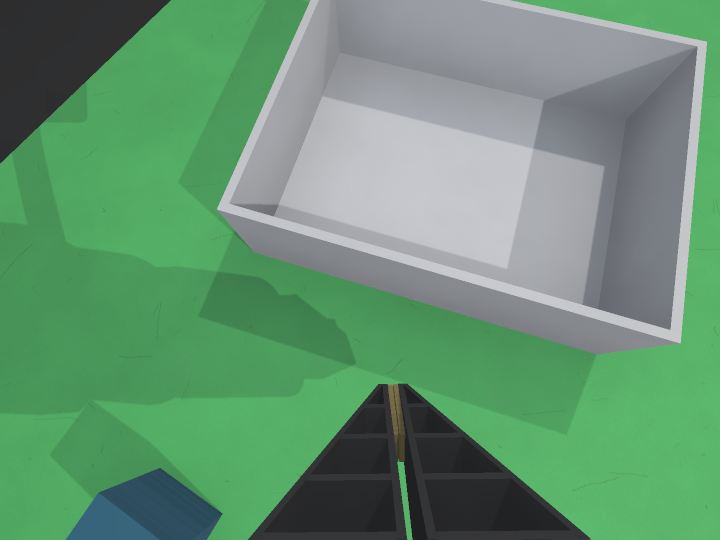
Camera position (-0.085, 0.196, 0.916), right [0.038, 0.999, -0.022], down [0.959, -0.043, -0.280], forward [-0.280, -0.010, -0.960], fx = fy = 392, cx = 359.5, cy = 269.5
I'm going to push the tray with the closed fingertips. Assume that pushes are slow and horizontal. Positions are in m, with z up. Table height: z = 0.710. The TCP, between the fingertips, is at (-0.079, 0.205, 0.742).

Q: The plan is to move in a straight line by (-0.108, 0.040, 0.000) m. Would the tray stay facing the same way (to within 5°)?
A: Yes.
